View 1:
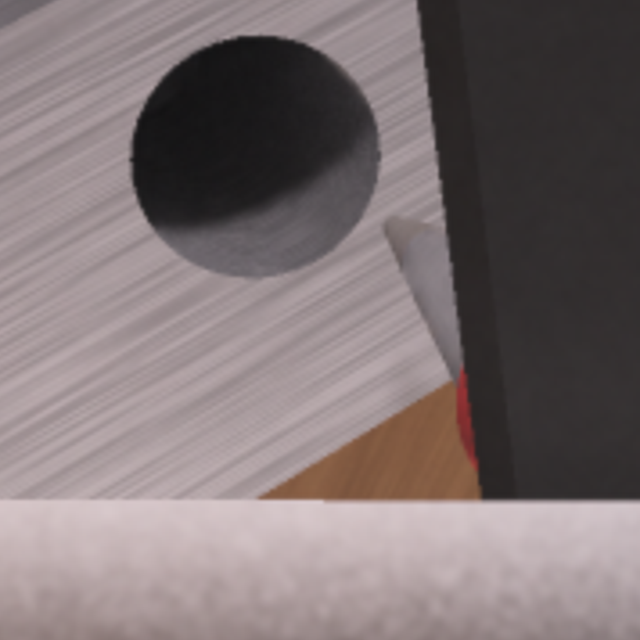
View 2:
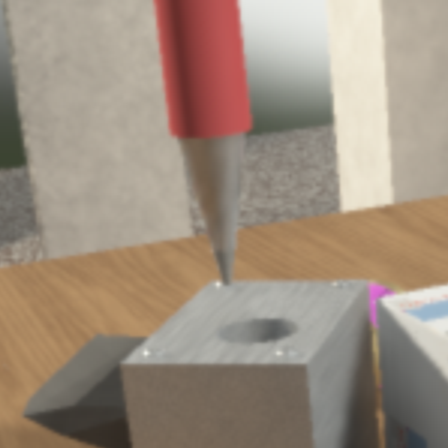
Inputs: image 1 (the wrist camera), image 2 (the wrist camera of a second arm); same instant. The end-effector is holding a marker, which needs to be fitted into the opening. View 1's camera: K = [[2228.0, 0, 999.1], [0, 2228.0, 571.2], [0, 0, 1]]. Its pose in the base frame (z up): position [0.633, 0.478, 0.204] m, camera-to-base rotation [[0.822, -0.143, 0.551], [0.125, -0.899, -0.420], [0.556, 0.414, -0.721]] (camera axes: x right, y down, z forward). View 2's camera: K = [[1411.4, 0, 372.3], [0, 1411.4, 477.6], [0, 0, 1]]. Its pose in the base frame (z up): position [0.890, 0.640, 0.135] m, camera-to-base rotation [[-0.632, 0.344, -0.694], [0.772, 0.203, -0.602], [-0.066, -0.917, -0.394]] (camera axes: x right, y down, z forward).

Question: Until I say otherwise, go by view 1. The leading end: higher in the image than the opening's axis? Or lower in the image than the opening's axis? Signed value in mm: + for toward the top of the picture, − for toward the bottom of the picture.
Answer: -2.7
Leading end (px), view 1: [394, 226]
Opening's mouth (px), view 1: [259, 159]
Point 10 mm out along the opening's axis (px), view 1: [305, 199]
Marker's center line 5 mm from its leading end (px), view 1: [420, 248]
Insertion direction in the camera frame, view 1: [-0.56, -0.41, 0.72]
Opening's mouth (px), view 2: [258, 330]
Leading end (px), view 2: [227, 285]
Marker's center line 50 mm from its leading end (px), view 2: [200, 39]
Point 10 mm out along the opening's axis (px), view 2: [253, 285]
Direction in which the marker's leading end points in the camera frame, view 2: [0.07, 0.92, 0.39]
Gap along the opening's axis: 11.4 mm
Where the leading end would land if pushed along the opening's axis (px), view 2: [233, 336]
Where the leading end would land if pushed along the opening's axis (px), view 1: [338, 180]
